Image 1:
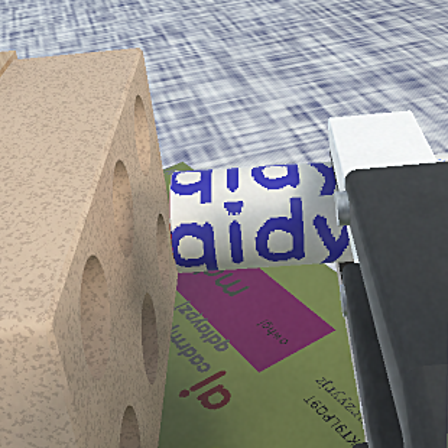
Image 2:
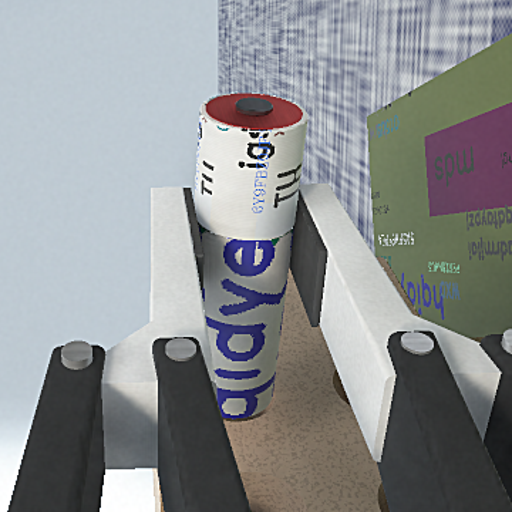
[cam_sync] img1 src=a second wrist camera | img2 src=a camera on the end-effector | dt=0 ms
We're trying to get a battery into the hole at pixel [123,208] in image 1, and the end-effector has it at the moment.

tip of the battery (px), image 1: [175, 222]
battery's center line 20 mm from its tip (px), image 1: [271, 215]
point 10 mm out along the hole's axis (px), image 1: [168, 204]
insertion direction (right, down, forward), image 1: [-1.00, 0.09, 0.01]
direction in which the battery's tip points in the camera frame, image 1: [-1.00, 0.07, -0.01]
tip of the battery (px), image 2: [228, 387]
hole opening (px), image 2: [232, 390]
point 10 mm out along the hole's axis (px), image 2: [233, 359]
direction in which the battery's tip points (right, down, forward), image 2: [-0.02, 0.90, 0.44]
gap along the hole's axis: 13.1 mm
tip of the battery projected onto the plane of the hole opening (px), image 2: [226, 428]
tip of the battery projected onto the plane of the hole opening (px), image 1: [112, 228]
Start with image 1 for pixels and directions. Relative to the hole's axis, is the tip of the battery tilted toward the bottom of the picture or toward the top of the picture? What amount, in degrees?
1.6 degrees up
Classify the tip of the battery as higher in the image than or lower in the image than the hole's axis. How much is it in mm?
4.0 mm lower
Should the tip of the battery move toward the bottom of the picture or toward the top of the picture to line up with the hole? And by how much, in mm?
4.0 mm up
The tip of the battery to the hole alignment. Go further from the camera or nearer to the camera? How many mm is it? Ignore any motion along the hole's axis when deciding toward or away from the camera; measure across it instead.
13.2 mm further
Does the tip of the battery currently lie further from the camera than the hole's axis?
no
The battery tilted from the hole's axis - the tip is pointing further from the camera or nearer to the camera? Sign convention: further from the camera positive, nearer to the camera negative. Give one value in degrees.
-1.0
